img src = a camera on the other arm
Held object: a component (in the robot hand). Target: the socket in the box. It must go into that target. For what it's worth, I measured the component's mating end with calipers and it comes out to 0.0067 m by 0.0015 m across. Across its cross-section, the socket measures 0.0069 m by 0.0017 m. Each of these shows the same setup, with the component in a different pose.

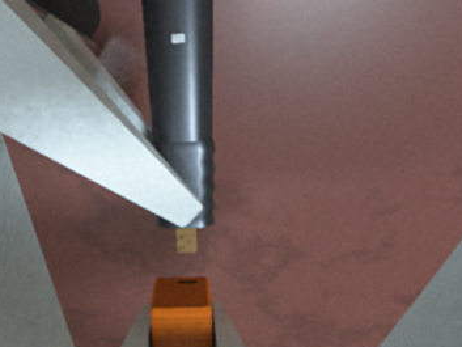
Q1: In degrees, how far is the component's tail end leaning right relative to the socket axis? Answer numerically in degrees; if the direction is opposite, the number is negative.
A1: 0
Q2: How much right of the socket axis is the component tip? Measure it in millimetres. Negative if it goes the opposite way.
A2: 0.0
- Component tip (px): (186, 251)

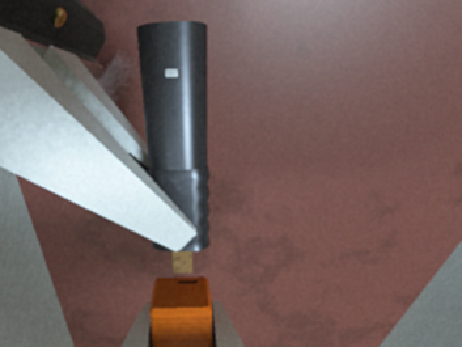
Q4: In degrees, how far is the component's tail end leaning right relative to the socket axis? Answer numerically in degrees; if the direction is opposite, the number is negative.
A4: 0
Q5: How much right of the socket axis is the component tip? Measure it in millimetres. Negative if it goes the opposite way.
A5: -1.6
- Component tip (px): (182, 272)

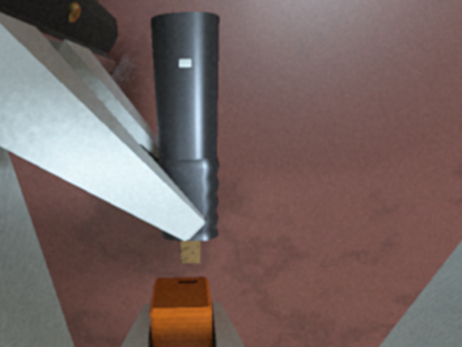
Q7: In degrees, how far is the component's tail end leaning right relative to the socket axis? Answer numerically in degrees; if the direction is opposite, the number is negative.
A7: 0
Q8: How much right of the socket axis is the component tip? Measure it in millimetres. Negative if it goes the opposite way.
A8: 1.2
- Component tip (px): (190, 262)

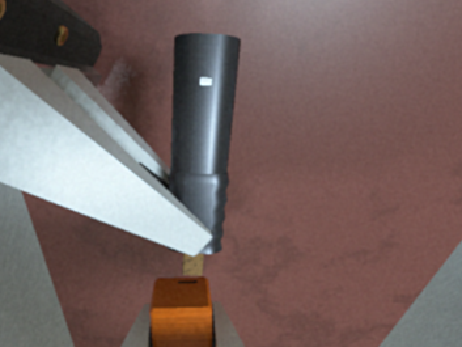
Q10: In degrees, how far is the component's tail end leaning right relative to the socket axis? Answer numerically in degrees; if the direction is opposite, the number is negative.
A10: 5
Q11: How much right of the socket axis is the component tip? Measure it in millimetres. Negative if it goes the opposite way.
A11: 1.6
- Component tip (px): (192, 274)
